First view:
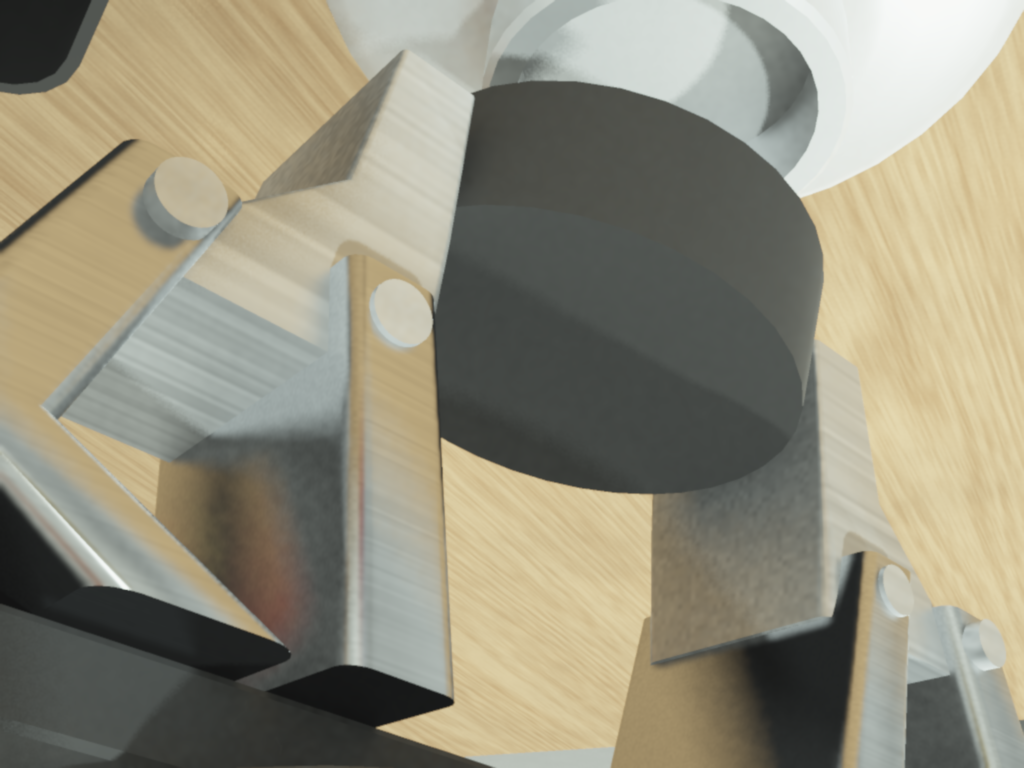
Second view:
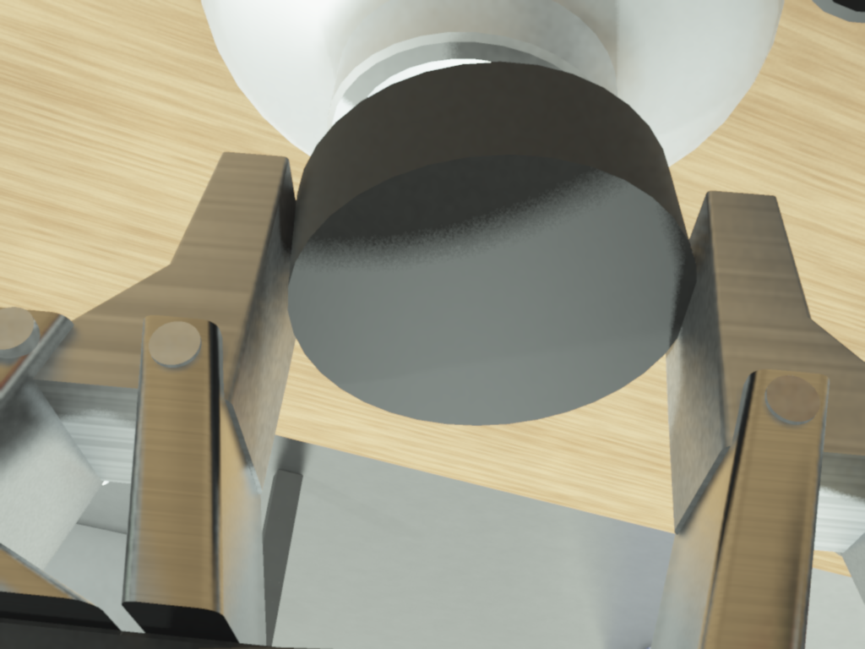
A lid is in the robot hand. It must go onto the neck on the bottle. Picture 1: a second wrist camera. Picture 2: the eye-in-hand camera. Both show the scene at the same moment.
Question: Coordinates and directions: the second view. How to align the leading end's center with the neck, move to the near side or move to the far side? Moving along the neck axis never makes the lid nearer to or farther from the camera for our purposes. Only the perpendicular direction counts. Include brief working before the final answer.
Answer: The second view: leading end at (483, 217), neck at (470, 150)
The first view: leading end at (596, 252), neck at (662, 120)
Let g be the gap along the axis, d the offset away from the second view's camera, and s the offset to the right in the second view
s ≈ 2.4 mm
In the second view it looks 7.5 mm out along the axis: 0.74 g + 0.68 d - 0.01 s = 7.5
In the first view it looks 12.5 mm out along the axis: 0.68 g - 0.5 d - 0.53 s = 12.5
Solving: g = 15.8 mm, d = -6.1 mm
Answer: Far side
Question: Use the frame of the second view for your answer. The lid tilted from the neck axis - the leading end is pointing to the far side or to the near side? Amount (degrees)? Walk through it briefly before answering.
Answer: If it were straight, the lid would be seen about 51° from end-on
It's seen about 44° from end-on
Its rear end leans 51 - 44 = 7° to the near side, so its leading end points to the far side
Answer: Far side, 7°
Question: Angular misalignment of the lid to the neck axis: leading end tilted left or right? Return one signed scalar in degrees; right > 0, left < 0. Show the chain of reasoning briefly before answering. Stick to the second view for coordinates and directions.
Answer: Leading end at (483, 217)
10 mm back along its center line: (488, 281)
If it were straight, that would be at (477, 288)
The difference has a component of 11.0 px right
At about 9.07 px/mm, that's 11.0 / 9.07 = 1.2 mm
Its rear end leans asin(1.2 / 10) = 7° that way, so its leading end points left
Answer: -7
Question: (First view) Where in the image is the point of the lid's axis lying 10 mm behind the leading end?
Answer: (571, 333)
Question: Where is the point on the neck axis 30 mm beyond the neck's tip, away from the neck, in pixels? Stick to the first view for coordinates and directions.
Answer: (656, 358)
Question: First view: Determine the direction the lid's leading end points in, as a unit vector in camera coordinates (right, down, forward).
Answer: [0.27, -0.81, 0.52]
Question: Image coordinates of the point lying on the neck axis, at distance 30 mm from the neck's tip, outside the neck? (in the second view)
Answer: (449, 346)
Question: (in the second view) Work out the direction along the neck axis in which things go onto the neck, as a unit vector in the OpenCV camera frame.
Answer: [0.10, -0.84, 0.53]
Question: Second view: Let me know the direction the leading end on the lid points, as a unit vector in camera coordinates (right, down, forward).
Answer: [-0.03, -0.77, 0.64]
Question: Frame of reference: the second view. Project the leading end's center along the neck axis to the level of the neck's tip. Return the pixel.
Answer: (492, 119)
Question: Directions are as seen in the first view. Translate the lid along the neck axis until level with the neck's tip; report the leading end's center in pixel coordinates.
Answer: (604, 137)
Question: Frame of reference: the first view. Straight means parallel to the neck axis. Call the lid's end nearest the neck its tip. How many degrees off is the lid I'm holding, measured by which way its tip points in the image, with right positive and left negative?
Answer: 10°
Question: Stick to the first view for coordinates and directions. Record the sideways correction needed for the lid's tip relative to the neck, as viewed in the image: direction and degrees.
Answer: Left, 10°
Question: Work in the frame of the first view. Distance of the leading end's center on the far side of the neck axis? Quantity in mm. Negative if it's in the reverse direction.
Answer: 2.6
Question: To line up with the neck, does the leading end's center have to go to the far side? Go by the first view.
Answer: No
